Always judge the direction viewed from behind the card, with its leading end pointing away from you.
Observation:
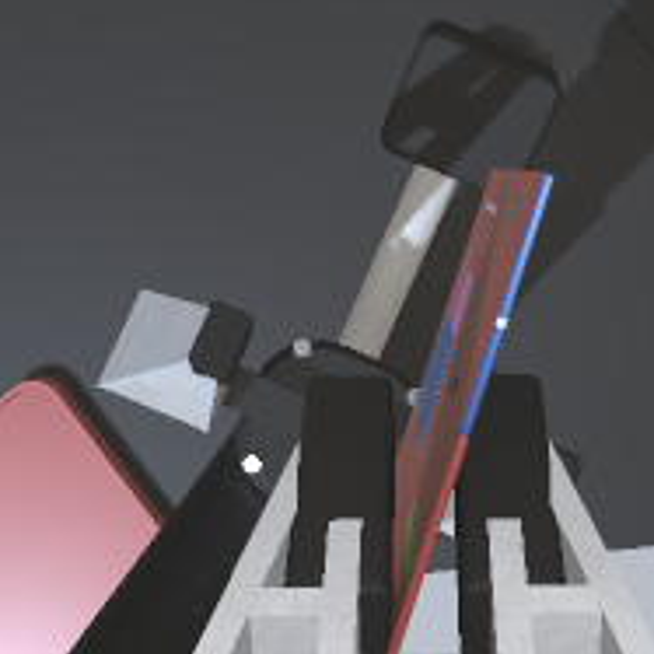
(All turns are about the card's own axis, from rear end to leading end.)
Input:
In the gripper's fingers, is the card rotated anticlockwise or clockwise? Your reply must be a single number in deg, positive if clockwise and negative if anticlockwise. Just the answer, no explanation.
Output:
+19

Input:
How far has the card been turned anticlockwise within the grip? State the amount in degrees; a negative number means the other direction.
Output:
-19
